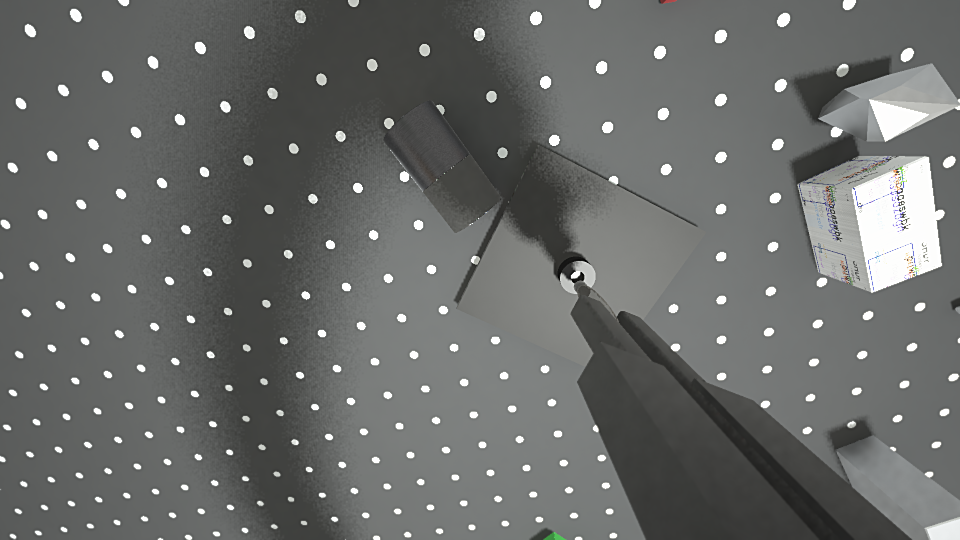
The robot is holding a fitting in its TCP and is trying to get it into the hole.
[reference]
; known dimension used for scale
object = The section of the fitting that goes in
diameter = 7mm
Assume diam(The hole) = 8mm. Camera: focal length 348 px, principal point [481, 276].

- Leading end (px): [579, 286]
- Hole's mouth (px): [577, 277]
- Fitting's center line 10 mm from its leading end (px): [584, 292]
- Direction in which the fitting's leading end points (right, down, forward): [0.00, -0.32, 0.95]
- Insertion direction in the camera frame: [0.04, -0.34, 0.94]
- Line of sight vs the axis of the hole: 23°
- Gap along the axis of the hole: 9.6 mm
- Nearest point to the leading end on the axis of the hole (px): [581, 283]
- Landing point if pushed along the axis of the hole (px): [576, 280]
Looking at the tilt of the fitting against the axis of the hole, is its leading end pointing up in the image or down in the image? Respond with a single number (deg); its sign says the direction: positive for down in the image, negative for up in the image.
1
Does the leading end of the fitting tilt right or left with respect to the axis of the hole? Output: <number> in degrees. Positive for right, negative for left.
-3
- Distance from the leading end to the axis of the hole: 1.9 mm
